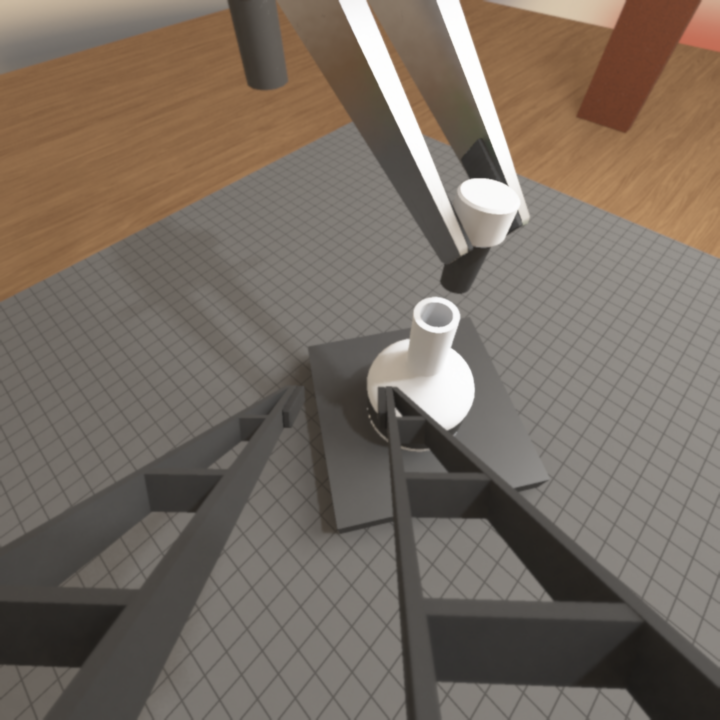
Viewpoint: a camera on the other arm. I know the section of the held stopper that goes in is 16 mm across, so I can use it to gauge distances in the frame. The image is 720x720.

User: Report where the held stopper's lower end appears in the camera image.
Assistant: (455, 283)
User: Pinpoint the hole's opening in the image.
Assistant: (436, 314)
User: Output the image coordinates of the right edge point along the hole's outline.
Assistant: (453, 318)
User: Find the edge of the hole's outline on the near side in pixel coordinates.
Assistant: (433, 327)
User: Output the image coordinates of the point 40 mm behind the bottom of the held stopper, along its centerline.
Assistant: (487, 198)
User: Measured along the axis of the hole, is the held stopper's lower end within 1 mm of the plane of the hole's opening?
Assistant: no
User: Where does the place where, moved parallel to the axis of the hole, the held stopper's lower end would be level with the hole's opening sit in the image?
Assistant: (446, 314)
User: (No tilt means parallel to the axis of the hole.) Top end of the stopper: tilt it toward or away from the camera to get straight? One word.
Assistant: toward
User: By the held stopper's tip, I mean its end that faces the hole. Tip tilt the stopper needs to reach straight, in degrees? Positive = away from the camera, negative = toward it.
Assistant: +5°
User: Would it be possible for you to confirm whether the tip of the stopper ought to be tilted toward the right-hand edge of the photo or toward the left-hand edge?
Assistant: It ought to be tilted toward the right-hand edge.
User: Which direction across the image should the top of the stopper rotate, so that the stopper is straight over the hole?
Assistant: Left
